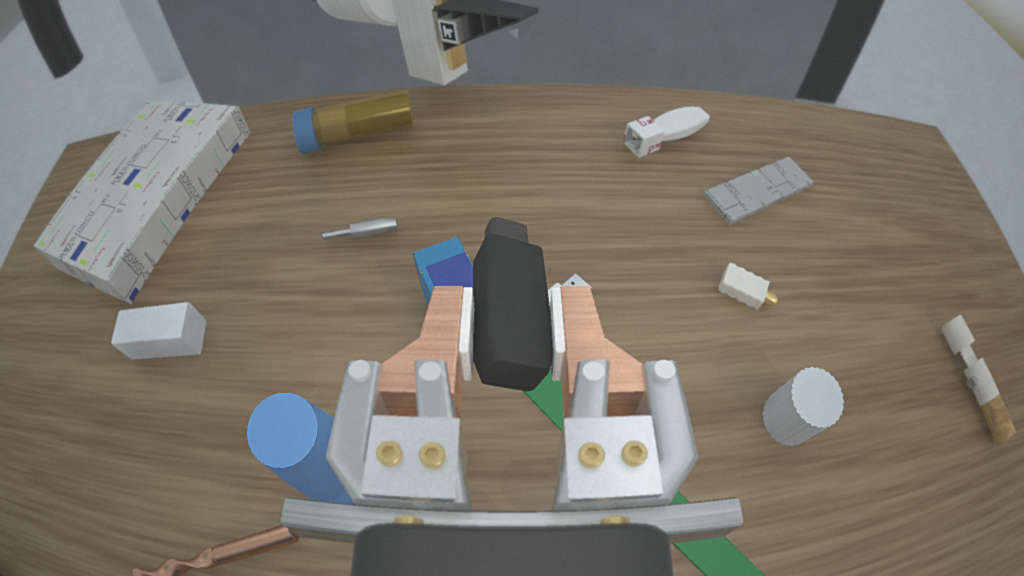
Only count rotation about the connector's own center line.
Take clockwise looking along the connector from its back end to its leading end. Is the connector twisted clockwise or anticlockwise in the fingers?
clockwise
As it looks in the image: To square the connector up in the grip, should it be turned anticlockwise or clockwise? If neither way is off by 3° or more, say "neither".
anticlockwise
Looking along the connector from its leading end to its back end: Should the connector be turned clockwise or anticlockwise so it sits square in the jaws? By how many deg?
clockwise, 23°
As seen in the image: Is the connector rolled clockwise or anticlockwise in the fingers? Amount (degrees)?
clockwise, 23°
